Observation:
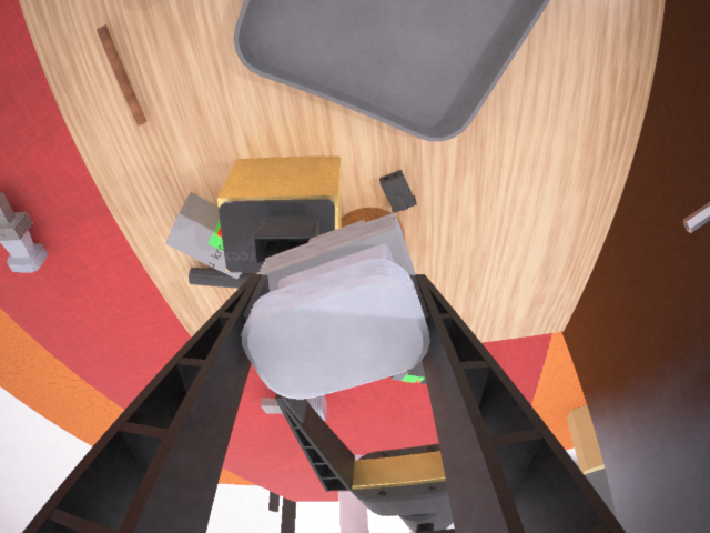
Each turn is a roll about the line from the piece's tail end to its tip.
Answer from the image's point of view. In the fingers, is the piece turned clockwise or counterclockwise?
counterclockwise

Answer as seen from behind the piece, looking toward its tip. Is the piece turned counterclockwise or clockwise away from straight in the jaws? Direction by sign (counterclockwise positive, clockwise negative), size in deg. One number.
20.1

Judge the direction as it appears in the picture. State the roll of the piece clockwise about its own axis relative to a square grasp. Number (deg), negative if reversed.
-20.1

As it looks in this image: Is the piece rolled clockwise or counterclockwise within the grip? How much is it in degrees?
counterclockwise, 20.1 degrees
